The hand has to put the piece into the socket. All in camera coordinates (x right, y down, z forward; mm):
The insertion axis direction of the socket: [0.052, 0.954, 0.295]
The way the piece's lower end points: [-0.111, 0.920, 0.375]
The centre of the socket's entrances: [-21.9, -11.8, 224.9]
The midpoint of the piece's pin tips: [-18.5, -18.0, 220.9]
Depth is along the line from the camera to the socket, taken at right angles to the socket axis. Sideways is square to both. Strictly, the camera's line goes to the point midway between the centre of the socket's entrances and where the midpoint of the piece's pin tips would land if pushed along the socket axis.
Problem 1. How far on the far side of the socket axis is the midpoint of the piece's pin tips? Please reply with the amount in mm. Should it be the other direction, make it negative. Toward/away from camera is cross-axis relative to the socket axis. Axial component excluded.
-2

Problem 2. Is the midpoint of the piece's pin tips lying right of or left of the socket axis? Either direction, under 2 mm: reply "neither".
Right

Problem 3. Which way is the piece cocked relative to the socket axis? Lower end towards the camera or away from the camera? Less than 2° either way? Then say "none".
Away

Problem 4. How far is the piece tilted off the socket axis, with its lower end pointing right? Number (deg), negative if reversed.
-9
